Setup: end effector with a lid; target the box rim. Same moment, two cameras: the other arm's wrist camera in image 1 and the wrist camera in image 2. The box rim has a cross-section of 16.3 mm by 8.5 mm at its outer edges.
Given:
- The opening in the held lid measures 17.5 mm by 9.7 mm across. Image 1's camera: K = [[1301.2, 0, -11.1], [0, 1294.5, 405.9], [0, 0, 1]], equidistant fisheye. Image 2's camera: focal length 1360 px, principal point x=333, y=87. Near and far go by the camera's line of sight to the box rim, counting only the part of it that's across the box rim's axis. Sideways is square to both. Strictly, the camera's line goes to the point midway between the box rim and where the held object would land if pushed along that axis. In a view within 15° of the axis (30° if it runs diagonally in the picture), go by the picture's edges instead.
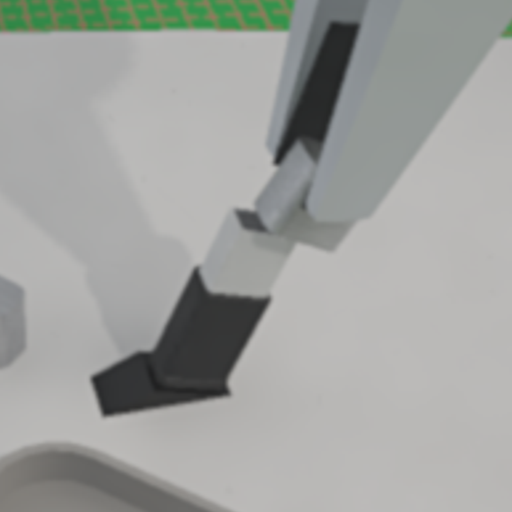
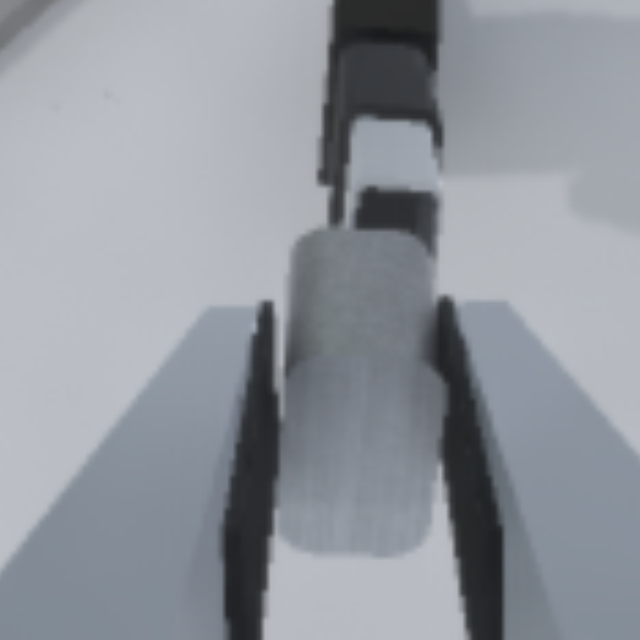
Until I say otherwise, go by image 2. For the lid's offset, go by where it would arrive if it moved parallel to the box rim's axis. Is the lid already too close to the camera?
No
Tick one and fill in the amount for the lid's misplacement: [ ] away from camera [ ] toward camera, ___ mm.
Away from camera, 5.2 mm
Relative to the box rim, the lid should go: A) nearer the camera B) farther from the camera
A
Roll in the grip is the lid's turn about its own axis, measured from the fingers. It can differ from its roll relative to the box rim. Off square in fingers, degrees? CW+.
+5°
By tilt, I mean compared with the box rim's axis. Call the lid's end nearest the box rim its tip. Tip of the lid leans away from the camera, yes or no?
No
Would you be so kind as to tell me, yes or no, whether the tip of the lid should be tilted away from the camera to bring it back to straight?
Yes
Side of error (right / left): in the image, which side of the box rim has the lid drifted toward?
Left
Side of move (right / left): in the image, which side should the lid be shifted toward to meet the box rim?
Right
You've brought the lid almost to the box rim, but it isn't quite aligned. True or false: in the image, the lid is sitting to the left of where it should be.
True
